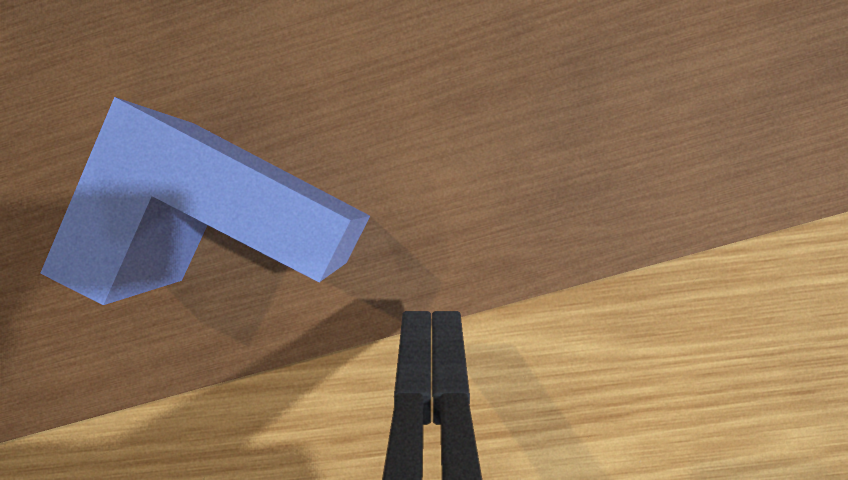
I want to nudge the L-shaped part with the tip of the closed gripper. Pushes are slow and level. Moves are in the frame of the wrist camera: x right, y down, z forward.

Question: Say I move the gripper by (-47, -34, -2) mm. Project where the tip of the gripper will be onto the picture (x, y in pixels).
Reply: (277, 214)

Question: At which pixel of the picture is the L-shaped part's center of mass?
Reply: (213, 205)

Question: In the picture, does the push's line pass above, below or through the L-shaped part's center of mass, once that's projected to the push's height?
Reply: Above it

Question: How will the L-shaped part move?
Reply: It slides, and turns counterclockwise by about 10° (seen from above).

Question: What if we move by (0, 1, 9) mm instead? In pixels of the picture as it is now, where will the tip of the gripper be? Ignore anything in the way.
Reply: (431, 321)

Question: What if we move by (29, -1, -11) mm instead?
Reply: (535, 328)
